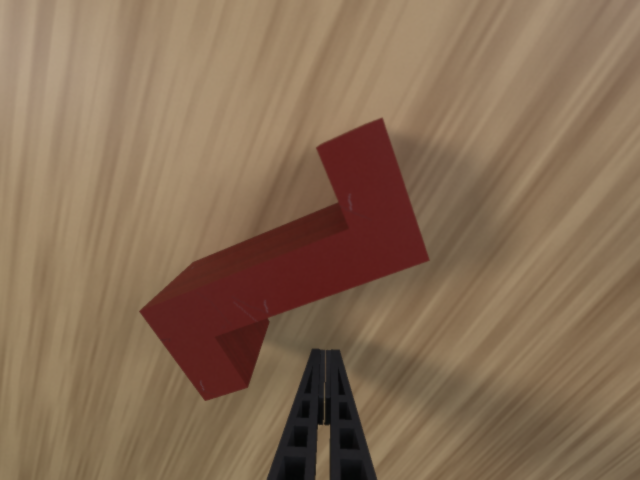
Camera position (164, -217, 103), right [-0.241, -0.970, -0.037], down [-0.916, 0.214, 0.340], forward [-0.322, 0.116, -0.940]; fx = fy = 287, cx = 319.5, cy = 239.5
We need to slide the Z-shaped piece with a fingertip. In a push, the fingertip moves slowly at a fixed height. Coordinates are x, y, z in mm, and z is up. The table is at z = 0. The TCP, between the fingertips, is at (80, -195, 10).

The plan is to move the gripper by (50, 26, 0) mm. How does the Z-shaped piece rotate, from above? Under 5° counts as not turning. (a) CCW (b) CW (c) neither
b

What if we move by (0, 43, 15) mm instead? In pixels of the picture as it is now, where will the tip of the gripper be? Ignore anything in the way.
(212, 410)
